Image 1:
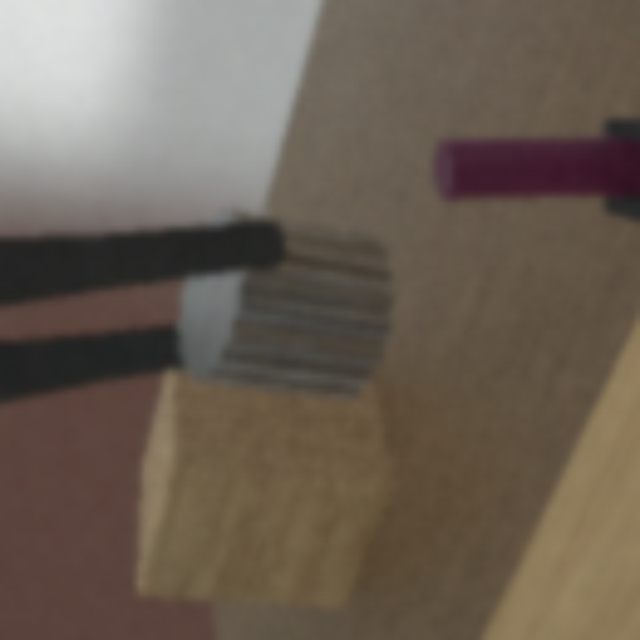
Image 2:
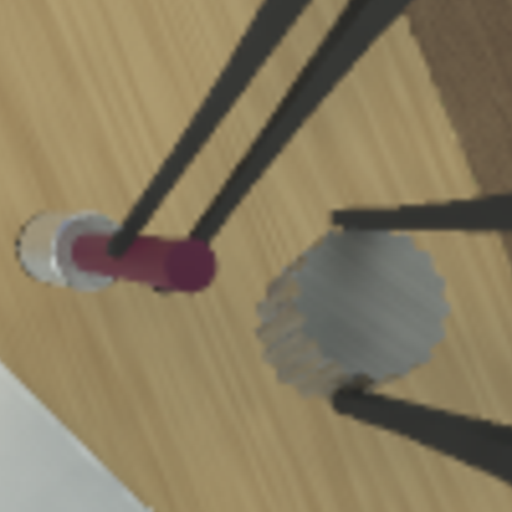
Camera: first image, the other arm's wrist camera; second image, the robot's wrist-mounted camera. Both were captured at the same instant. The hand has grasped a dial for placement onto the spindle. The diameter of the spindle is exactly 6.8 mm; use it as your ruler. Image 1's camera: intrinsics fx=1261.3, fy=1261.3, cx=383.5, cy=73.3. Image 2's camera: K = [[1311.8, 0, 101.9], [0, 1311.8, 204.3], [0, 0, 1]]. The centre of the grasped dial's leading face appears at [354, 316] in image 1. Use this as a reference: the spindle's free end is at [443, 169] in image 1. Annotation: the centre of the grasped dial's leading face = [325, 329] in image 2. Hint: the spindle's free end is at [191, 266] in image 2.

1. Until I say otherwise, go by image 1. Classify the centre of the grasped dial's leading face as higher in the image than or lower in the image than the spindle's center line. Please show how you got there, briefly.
Leading end at [354, 316], spindle at [443, 169]
Gap along the axis ≈ 10.5 mm
Pushed straight on, it lands at [449, 310]
Its miss has a component of 141.2 px down in the image
Scale that way ≈ 9.34 px/mm
Offset = 141.2 / 9.34 = 15.1 mm
Answer: lower

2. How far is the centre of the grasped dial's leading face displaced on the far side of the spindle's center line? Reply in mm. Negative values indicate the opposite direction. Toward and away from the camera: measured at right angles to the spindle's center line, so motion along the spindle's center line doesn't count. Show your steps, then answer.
Image 1: leading end at [354, 316], spindle at [443, 169]
Image 2: leading end at [325, 329], spindle at [191, 266]
Let g be the gap along the axis, d the offset away from image 1's camera, and s the offset downward in image 1
s ≈ 15.1 mm
In image 1 it looks 9.7 mm out along the axis: 0.95 g + 0.3 d - 0.02 s = 9.7
In image 2 it looks 5.3 mm across the axis (down is positive): 0.93 d + 0.36 s = 5.3
Solving: g = 10.6 mm, d = -0.1 mm
Answer: -0.1

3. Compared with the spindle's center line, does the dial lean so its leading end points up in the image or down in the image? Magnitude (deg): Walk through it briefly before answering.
Leading end at [354, 316]
10 mm back along its center line: [267, 302]
If it were straight, that would be at [260, 321]
The difference has a component of 19.5 px up in the image
At about 9.93 px/mm, that's 19.5 / 9.93 = 2.0 mm
Its tail end leans asin(2.0 / 10) = 12° that way, so its leading end points down in the image
Answer: 12 degrees down

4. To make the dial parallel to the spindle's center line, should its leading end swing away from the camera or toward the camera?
toward

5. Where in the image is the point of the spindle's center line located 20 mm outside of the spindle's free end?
[261, 174]

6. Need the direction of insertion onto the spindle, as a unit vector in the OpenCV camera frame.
[0.97, 0.00, 0.26]

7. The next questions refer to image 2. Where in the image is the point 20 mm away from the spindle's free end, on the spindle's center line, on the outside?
[244, 273]

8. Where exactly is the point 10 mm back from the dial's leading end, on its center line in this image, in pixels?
[353, 312]

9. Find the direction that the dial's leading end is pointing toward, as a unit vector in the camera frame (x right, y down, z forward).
[-0.15, 0.29, 0.95]

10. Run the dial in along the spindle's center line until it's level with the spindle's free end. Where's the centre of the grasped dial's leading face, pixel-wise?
[292, 322]
